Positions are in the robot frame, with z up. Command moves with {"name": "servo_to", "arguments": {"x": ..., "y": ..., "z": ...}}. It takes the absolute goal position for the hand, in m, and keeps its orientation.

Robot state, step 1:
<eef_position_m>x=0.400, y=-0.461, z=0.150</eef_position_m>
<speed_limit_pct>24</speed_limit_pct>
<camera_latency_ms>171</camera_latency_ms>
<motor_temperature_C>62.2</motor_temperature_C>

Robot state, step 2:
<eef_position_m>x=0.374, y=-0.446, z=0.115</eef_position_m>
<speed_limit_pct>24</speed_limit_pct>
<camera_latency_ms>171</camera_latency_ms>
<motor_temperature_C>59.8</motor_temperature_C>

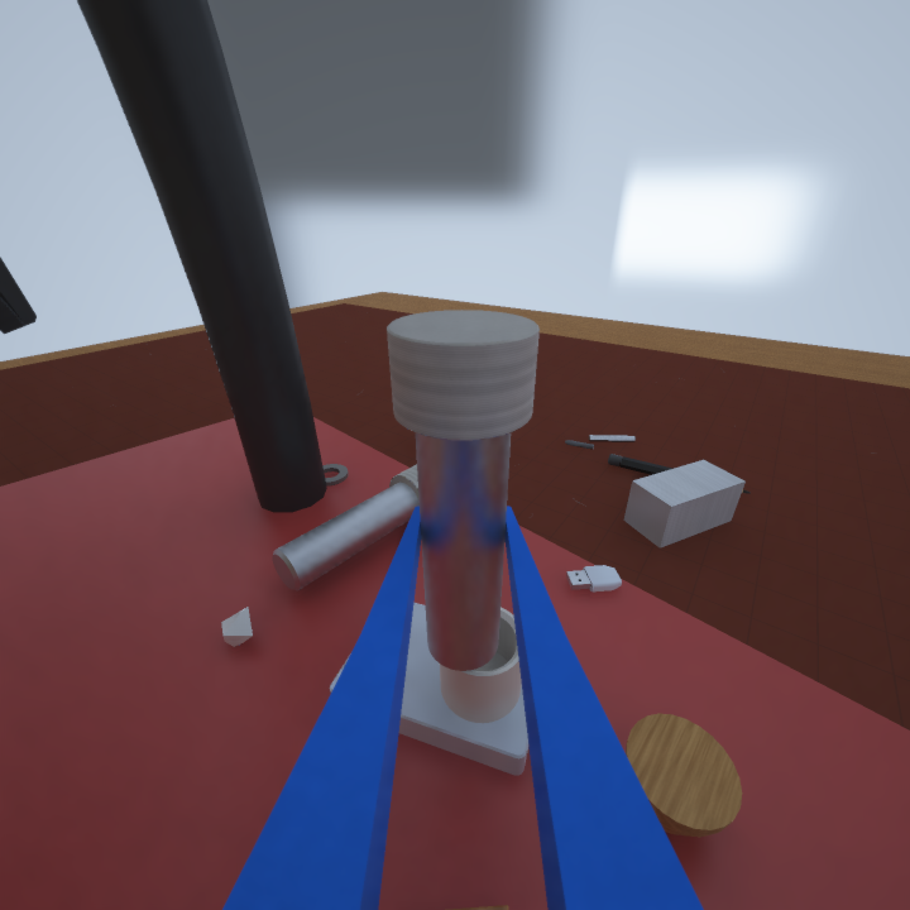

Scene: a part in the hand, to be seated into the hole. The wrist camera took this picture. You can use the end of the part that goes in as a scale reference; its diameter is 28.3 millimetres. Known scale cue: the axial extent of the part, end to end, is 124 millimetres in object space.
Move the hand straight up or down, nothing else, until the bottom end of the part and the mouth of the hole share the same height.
{"name": "servo_to", "arguments": {"x": 0.374, "y": -0.446, "z": 0.104}}

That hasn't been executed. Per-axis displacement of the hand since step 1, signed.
x=-0.026, y=0.015, z=-0.035

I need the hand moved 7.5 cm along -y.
{"name": "servo_to", "arguments": {"x": 0.374, "y": -0.521, "z": 0.115}}
